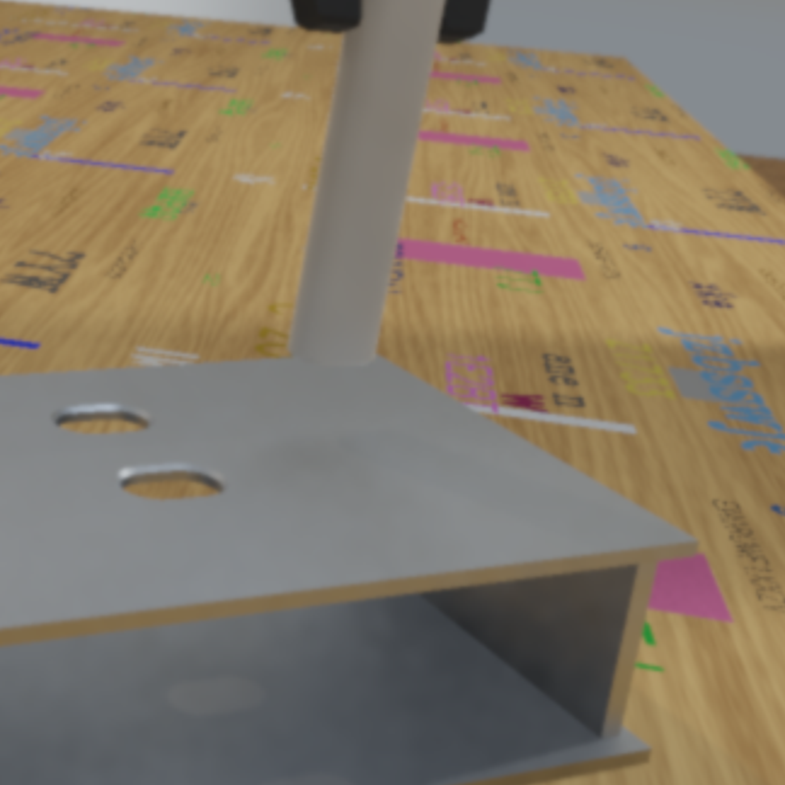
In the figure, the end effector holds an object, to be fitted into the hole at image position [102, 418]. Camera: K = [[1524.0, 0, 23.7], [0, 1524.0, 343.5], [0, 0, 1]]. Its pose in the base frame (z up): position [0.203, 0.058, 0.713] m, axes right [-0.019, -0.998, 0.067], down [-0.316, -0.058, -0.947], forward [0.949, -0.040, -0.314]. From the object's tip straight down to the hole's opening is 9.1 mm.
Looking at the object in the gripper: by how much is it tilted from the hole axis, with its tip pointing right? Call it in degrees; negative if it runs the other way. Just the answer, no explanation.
-3

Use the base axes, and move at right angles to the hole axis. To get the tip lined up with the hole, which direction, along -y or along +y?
+y

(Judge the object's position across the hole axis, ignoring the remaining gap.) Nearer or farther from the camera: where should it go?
nearer

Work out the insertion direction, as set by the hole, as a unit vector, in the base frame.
[0.00, 0.00, -1.00]

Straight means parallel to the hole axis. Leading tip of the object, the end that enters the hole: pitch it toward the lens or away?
Away

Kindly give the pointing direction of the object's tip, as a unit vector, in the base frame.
[-0.03, 0.05, -1.00]

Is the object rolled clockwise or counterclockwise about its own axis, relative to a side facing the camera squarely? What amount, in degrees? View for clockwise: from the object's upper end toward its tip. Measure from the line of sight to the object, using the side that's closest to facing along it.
34 degrees counterclockwise
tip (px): [329, 357]
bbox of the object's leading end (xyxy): [291, 350, 367, 365]
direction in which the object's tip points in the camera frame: [-0.12, 0.95, 0.28]
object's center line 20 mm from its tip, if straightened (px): [349, 216]
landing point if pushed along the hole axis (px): [321, 419]
